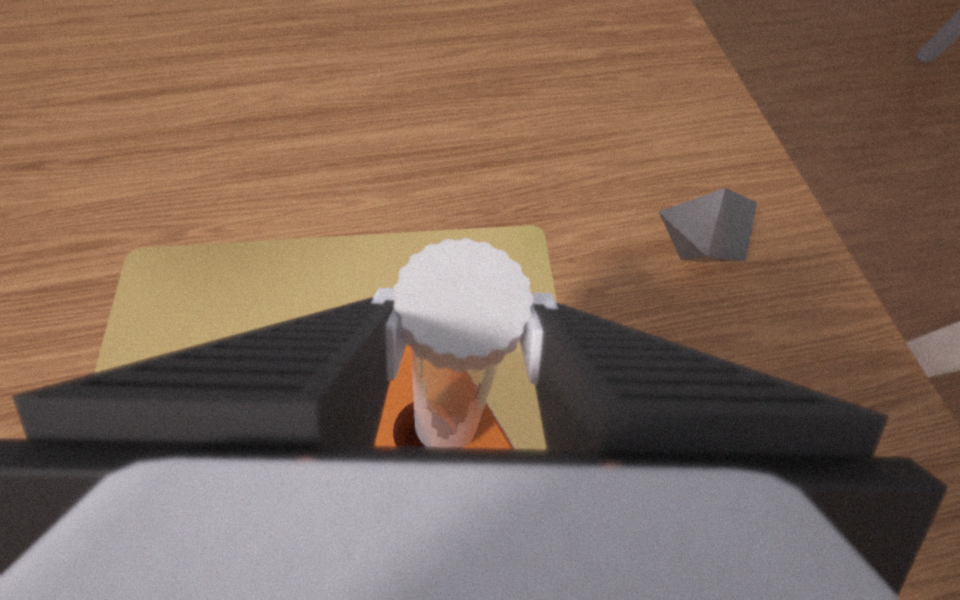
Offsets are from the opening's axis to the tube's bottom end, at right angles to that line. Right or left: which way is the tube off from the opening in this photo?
It's off to the right.
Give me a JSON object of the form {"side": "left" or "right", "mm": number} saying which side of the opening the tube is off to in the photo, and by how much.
{"side": "right", "mm": 10}
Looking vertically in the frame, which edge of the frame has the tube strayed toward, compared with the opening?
The top edge
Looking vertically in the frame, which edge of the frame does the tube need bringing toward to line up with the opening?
The bottom edge
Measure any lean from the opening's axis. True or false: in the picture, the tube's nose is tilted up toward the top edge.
False
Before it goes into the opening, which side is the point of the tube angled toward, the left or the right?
It's angled toward the left.
